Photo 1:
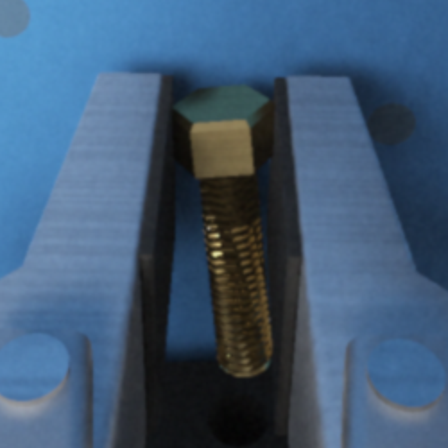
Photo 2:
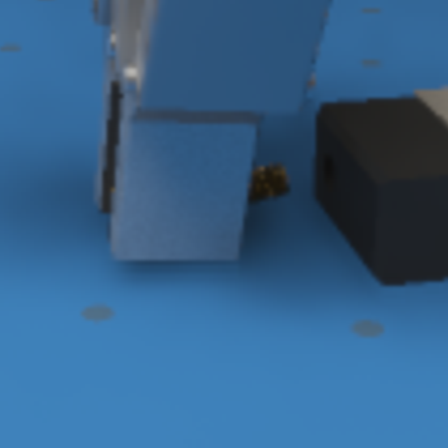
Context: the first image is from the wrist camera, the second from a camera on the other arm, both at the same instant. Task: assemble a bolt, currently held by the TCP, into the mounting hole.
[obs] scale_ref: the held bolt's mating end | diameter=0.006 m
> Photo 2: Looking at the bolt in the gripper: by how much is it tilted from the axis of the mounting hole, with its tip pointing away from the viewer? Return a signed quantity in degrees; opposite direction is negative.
0

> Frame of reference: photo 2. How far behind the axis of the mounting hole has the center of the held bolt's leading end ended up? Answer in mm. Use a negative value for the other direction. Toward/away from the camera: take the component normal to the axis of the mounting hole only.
1.2

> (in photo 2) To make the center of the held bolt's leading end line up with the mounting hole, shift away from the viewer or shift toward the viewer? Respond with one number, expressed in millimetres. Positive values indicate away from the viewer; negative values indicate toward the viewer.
-1.2

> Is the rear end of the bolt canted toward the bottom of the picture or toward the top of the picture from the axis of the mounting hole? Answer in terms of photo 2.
down
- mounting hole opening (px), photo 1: [238, 419]
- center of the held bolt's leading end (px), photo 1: [245, 357]
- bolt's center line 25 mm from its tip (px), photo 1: [224, 142]
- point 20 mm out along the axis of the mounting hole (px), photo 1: [233, 272]
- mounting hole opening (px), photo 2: [329, 172]
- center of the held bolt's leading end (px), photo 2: [283, 179]
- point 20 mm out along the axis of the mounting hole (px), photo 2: [215, 182]
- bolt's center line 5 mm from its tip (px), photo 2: [255, 185]
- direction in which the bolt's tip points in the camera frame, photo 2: [0.95, -0.23, 0.23]
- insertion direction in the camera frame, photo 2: [0.97, -0.10, 0.23]
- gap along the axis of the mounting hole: 7.8 mm
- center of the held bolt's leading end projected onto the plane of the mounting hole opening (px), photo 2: [327, 175]
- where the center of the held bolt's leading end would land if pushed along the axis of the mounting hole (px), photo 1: [246, 411]
